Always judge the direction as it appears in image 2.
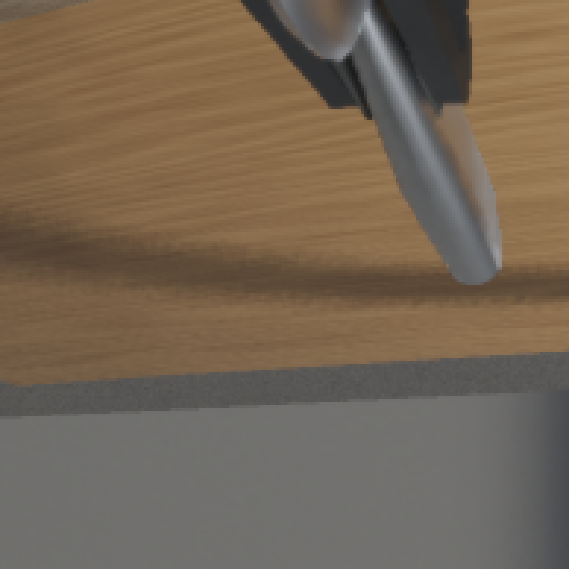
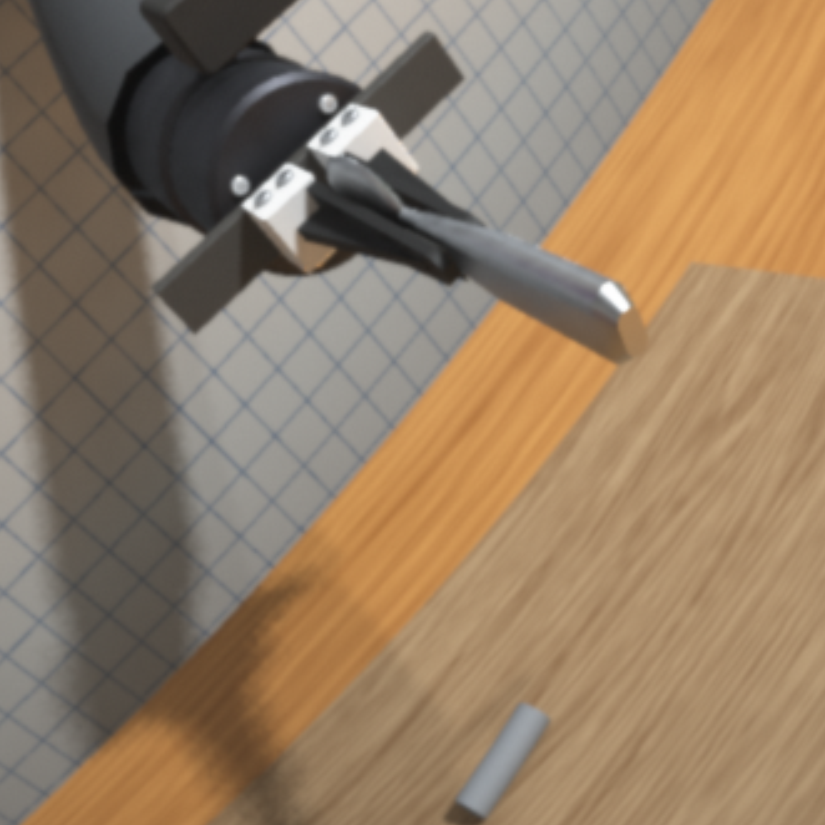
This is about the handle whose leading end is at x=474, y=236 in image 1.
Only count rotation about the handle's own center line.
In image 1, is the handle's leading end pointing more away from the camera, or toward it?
away
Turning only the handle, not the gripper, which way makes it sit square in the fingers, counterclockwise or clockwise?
counterclockwise
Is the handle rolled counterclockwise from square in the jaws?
no
